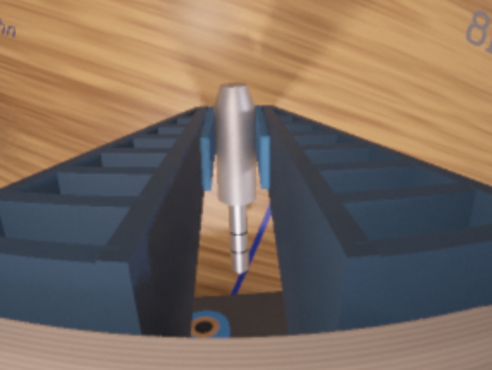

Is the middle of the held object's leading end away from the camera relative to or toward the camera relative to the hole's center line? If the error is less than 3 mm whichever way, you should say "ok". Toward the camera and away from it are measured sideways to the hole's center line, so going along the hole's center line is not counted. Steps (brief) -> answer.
Tip at [239, 269], hole at [203, 327]
Gap along the axis ≈ 19.6 mm
Pushed straight in, it lands at [244, 308]
Its miss has a component of 13.6 px away from the camera
Scale that way ≈ 1.73 px/mm
Offset = 13.6 / 1.73 = 7.9 mm
=> Away
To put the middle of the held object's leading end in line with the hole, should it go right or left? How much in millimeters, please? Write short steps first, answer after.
Tip at [239, 269], hole at [203, 327]
Gap along the axis ≈ 19.6 mm
Pushed straight in, it lands at [244, 308]
Its miss has a component of 42.9 px right
Scale that way ≈ 2.63 px/mm
Offset = 42.9 / 2.63 = 16.3 mm
=> 16.3 mm left
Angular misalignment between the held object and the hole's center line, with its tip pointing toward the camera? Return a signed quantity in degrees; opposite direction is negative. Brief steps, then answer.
Tip at [239, 269]
50 mm back along its center line: [235, 140]
If it were straight, that would be at [226, 141]
The difference has a component of 0.7 px away from the camera
At about 1.04 px/mm, that's 0.7 / 1.04 = 0.7 mm
Its rear end leans asin(0.7 / 50) = 1° that way, so its tip points toward the camera
=> 1
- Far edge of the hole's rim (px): [203, 321]
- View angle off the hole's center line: 46°
